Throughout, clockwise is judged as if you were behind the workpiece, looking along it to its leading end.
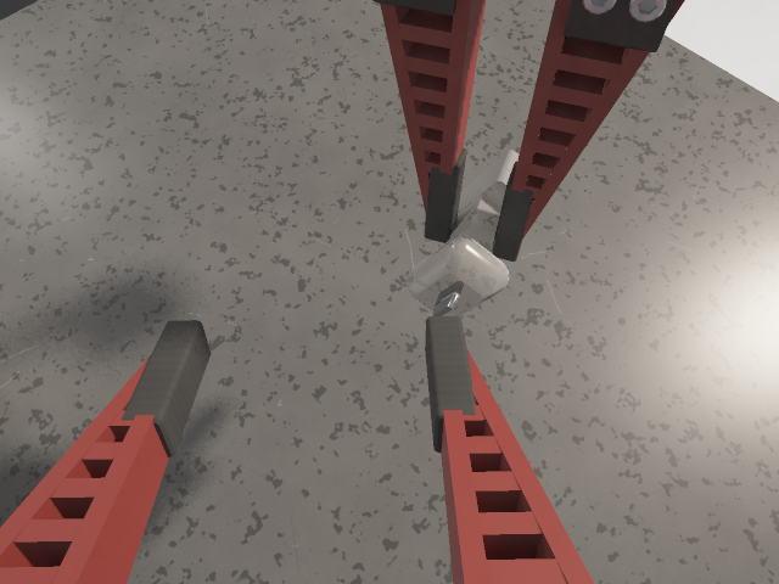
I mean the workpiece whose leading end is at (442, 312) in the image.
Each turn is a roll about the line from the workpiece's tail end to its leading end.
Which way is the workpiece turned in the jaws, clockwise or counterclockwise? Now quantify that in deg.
counterclockwise, 32°
